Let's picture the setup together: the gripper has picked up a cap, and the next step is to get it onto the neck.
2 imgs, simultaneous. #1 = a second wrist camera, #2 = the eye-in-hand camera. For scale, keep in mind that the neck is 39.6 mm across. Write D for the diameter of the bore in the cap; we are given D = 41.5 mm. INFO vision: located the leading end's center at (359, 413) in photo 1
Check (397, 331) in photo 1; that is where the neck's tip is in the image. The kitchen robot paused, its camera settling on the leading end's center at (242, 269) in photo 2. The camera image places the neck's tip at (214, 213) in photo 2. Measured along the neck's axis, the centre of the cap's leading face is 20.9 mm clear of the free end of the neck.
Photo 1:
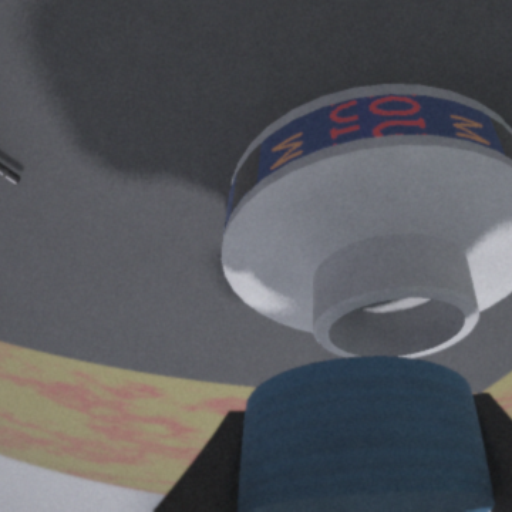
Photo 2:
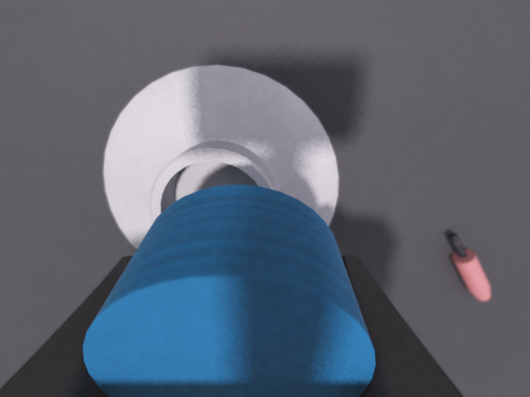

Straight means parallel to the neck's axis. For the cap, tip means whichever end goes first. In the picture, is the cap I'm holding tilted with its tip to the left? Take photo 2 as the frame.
Yes
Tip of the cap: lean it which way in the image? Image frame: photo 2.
Right
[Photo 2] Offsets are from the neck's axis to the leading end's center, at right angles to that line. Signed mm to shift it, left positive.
11.1 mm
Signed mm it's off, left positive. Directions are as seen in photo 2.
-11.1 mm
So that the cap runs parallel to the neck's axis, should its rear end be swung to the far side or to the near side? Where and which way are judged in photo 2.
near side
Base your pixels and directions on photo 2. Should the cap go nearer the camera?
Yes
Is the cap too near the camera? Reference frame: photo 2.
No
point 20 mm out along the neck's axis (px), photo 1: (406, 411)
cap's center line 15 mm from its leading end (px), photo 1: (363, 480)
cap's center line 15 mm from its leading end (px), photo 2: (236, 325)
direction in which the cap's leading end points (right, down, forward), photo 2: [0.00, -0.51, 0.86]
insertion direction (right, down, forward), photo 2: [-0.01, -0.35, 0.94]
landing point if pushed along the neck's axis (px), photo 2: (247, 229)
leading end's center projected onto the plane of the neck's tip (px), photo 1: (354, 324)
